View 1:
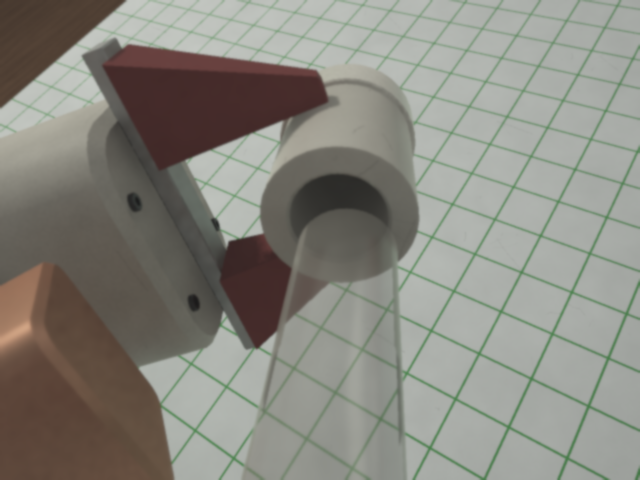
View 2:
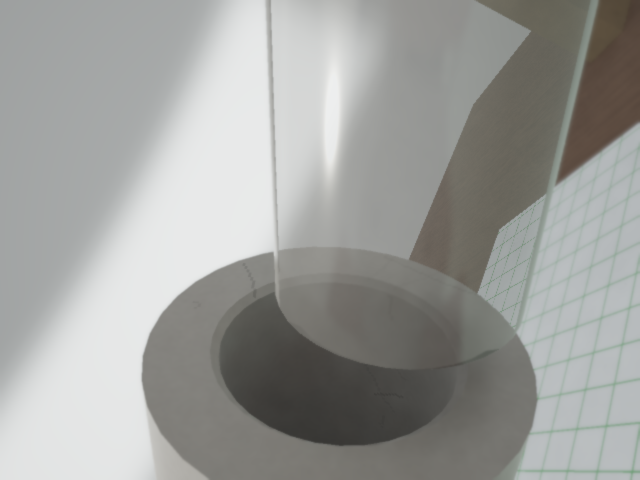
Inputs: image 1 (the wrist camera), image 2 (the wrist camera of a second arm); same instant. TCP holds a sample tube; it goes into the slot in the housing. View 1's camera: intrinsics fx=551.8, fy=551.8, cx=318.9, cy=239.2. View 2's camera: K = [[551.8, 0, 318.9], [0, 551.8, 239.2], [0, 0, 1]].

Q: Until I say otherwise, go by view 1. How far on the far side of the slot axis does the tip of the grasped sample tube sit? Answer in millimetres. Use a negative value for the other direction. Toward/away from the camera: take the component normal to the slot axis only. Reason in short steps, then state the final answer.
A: View 1: leading end at [347, 250], slot at [338, 220]
View 2: leading end at [396, 294], slot at [339, 343]
Let g be the gap along the axis, d the offset away from view 1's camera, and s the offset to the right in view 1
s ≈ 2.8 mm
In view 1 it looks 6.8 mm out along the axis: 0.53 g + 0.85 d - 0.02 s = 6.8
In view 2 it looks 5.2 mm out along the axis: 0.76 g - 0.24 d + 0.6 s = 5.2
Solving: g = 6.0 mm, d = 4.3 mm
Answer: 4.3
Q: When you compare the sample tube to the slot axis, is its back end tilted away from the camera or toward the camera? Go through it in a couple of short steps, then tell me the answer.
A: Leading end at [347, 250]
50 mm back along its center line: [330, 419]
If it were straight, that would be at [333, 428]
The difference has a component of 7.6 px toward the camera
At about 4.01 px/mm, that's 7.6 / 4.01 = 1.9 mm
Its back end leans asin(1.9 / 50) = 2° that way, so its leading end points away from the camera
Answer: toward
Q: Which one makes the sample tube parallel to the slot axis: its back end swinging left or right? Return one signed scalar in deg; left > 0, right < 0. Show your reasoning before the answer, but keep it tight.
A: Leading end at [347, 250]
50 mm back along its center line: [330, 419]
If it were straight, that would be at [333, 428]
The difference has a component of 3.7 px left
At about 6.26 px/mm, that's 3.7 / 6.26 = 0.6 mm
Its back end leans asin(0.6 / 50) = 1° that way, so its leading end points right
Answer: -1
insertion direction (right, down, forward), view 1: [0.09, -0.56, 0.83]
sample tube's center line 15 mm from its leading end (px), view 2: [410, 145]
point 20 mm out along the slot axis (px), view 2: [354, 156]
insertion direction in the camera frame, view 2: [-0.05, 0.87, 0.50]
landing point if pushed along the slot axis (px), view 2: [389, 341]
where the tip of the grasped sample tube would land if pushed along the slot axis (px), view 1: [348, 236]
